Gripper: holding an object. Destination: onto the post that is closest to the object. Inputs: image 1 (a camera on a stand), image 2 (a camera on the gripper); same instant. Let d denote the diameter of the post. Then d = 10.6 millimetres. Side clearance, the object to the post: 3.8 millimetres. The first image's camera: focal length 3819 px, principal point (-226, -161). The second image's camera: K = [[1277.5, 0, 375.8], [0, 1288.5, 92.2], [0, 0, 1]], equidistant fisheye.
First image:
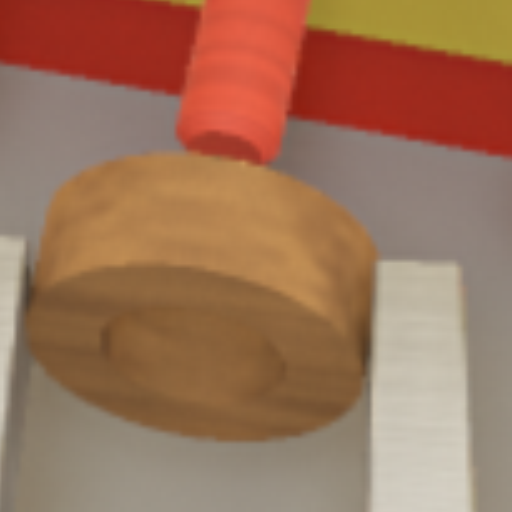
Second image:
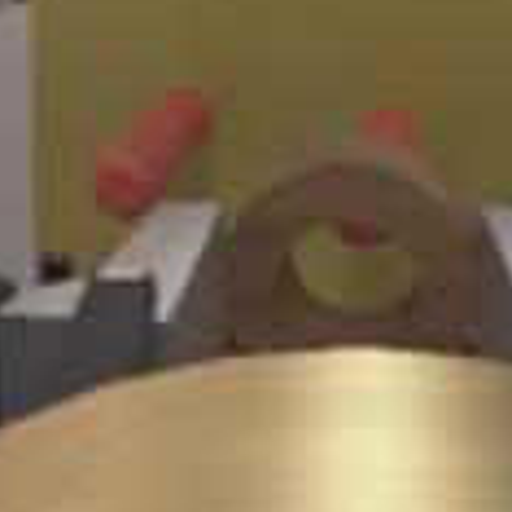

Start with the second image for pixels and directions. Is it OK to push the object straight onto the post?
Yes. It's lined up and straight, so slide it straight on.
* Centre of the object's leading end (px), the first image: (212, 244)
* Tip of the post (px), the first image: (224, 151)
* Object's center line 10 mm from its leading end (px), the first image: (196, 331)
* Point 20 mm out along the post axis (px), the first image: (187, 324)
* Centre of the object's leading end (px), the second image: (357, 251)
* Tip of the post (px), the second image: (361, 217)
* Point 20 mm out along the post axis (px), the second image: (343, 273)
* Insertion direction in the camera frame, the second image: [0.11, -0.26, 0.96]
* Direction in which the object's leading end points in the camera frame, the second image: [0.08, -0.25, 0.96]
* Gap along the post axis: 10.1 mm
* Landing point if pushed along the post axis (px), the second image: (365, 224)
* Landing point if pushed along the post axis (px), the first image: (230, 158)
